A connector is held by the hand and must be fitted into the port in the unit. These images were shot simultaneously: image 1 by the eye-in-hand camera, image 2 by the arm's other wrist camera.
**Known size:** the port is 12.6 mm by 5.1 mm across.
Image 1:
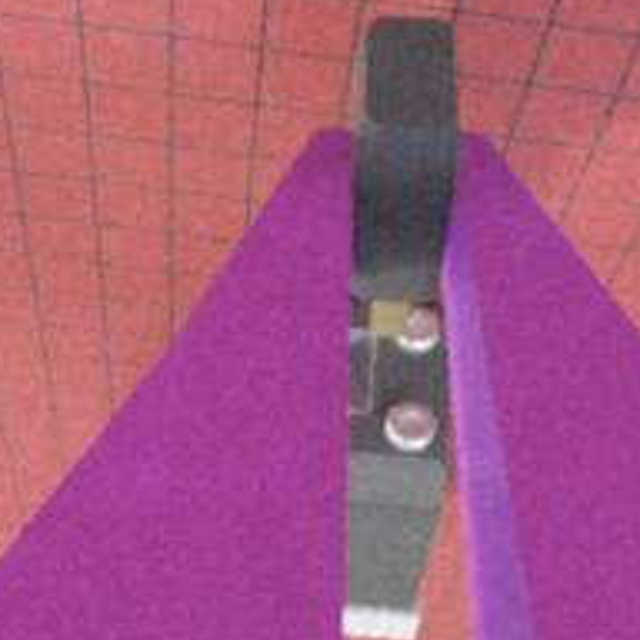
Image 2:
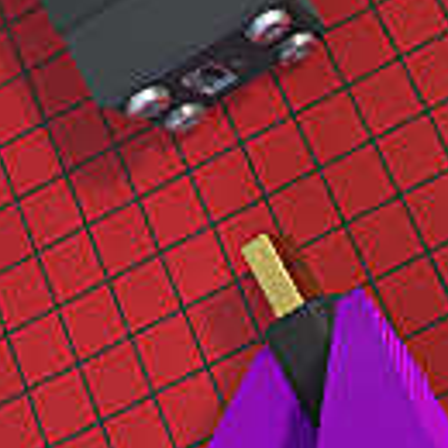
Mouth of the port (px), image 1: (353,369)
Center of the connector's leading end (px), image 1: (388,294)
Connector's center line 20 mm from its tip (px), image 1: (397,203)
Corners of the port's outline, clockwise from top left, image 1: (338,329), (374,332), (367,411), (331,408)
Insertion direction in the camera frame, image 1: [-0.05, 0.57, 0.82]
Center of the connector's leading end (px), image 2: (266,240)
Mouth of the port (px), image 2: (211,79)
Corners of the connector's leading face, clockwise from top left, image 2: (238,248), (264,231), (291,233), (268,249)
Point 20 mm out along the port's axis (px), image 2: (268,185)
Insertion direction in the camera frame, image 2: [-0.49, -0.83, 0.27]
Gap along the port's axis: 28.2 mm
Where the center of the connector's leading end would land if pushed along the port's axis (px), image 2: (184,85)
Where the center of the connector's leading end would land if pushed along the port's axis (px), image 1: (374,398)
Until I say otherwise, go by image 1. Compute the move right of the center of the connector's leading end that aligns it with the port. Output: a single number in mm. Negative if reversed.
-3.4
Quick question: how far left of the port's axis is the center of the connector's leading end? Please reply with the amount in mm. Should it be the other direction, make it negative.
-3.4
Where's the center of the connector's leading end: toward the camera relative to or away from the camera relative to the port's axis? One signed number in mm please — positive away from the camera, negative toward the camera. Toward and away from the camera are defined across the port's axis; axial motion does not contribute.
-4.1
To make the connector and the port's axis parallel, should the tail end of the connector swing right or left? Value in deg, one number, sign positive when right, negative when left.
1
